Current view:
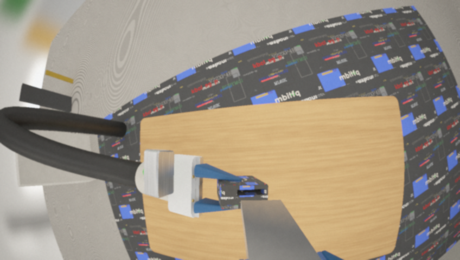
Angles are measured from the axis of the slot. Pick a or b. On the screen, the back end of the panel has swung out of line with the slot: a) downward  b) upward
a
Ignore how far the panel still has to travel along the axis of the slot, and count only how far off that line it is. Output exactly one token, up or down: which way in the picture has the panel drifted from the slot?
up
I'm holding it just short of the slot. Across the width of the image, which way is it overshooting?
To the left.
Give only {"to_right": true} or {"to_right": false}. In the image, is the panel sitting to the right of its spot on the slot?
{"to_right": false}
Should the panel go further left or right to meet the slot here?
right
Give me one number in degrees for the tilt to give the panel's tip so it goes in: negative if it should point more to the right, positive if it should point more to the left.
+8°
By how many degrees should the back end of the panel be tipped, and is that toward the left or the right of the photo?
8°, toward the right.
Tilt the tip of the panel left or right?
Left
